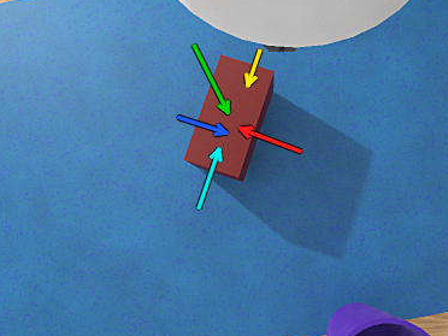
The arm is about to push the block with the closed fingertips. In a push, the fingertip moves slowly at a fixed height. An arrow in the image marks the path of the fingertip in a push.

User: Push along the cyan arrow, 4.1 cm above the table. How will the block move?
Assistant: It slides along with almost no turn.
